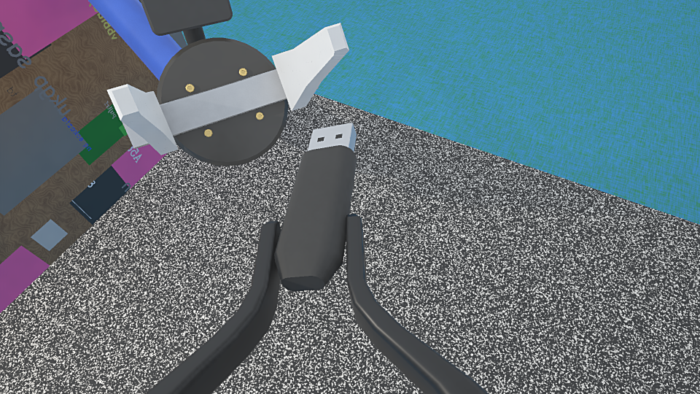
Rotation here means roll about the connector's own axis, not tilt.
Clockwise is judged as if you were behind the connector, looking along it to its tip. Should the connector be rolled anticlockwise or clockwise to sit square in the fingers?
clockwise
